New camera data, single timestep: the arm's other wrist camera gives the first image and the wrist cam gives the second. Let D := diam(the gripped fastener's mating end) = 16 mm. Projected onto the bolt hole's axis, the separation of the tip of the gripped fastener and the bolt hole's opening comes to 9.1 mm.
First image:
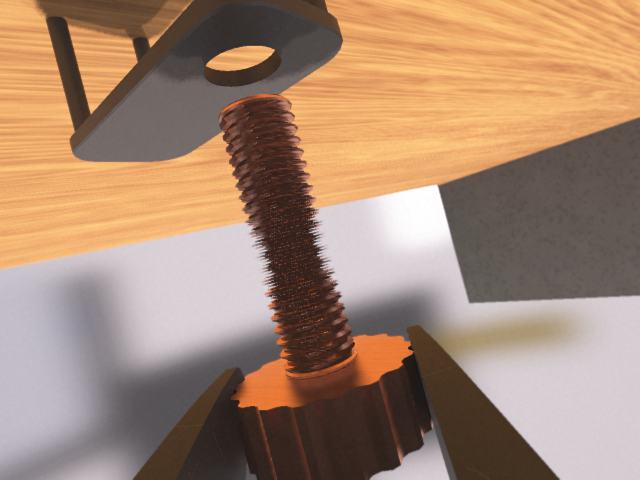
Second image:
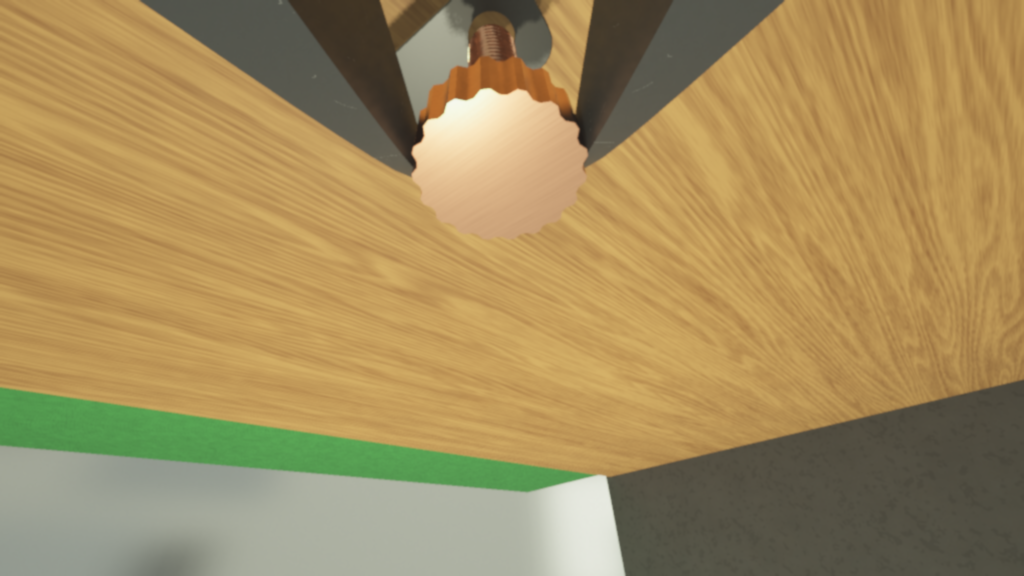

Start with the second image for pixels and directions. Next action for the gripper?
It's lined up and straight, so slide it straight in.

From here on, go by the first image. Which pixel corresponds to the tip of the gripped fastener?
(254, 109)

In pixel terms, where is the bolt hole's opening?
(243, 68)

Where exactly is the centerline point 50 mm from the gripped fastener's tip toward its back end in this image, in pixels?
(315, 340)

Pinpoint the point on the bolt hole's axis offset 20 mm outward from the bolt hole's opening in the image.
(267, 159)

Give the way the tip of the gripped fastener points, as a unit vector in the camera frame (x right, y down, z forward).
[-0.26, -0.97, 0.02]

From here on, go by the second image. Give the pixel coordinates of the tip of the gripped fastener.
(492, 50)

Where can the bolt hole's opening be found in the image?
(491, 39)

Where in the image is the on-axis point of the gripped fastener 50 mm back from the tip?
(497, 130)

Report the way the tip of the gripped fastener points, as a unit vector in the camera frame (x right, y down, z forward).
[-0.06, -0.79, 0.61]

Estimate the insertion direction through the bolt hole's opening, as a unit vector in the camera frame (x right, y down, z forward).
[-0.06, -0.79, 0.60]

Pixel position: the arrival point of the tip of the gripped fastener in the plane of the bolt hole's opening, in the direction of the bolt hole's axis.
(491, 39)

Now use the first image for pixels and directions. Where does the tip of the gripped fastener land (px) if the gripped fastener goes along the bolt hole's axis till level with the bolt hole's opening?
(243, 67)
